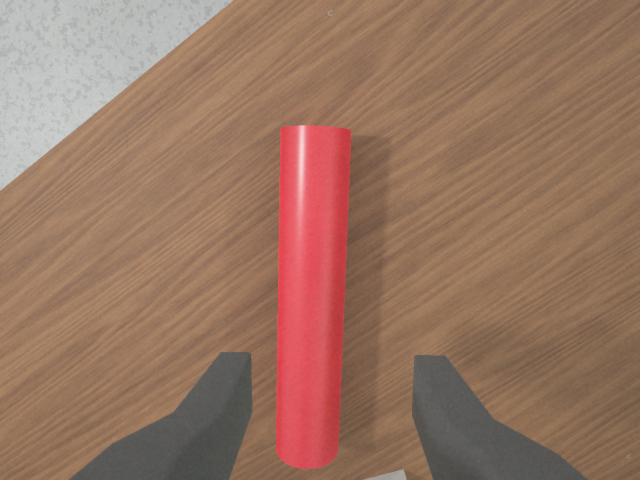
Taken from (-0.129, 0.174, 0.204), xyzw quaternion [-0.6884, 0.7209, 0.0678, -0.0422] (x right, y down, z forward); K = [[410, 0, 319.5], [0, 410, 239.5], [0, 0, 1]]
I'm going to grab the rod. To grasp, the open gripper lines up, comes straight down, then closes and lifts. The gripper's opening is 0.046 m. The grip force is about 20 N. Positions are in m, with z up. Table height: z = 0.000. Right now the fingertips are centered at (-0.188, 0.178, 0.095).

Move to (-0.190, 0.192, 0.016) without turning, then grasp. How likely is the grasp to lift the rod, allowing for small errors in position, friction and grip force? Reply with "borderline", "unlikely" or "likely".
likely

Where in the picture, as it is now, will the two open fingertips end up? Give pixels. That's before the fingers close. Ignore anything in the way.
(254, 304) and (350, 305)

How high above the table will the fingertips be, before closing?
0.016 m

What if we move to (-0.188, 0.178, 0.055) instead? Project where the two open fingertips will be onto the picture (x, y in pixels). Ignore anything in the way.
(272, 330) and (392, 332)

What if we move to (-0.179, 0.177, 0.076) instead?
(263, 328) and (404, 330)
